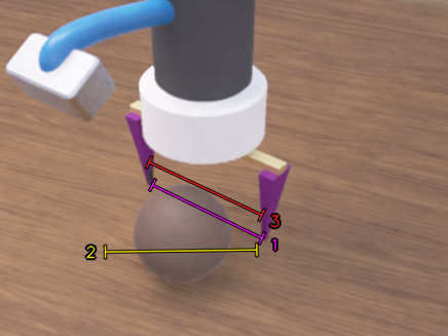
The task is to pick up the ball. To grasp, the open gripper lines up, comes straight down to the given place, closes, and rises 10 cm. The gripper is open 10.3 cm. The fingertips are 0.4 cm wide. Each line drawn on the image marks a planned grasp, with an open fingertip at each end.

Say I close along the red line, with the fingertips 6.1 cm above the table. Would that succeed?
No
